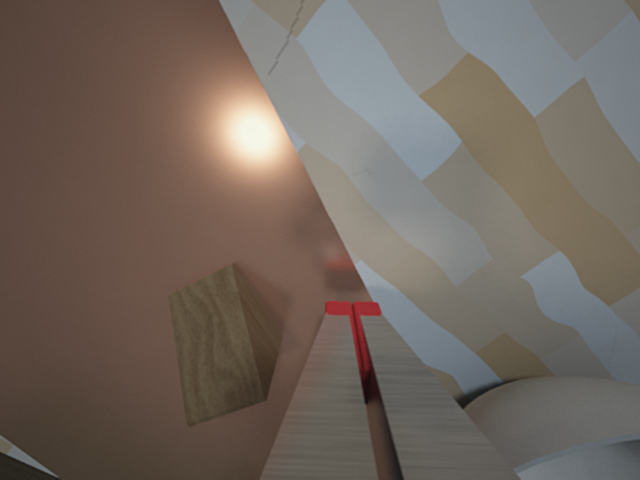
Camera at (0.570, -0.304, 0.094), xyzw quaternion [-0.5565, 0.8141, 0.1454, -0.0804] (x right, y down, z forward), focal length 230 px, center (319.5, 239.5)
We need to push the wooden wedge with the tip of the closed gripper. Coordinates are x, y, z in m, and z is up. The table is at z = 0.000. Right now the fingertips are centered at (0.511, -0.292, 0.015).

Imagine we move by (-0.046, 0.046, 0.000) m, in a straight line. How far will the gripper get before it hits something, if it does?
All the way

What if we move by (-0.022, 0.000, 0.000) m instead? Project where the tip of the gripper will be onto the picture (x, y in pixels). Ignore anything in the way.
(368, 355)

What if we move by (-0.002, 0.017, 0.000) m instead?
(315, 331)

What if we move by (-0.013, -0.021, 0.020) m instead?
(430, 368)
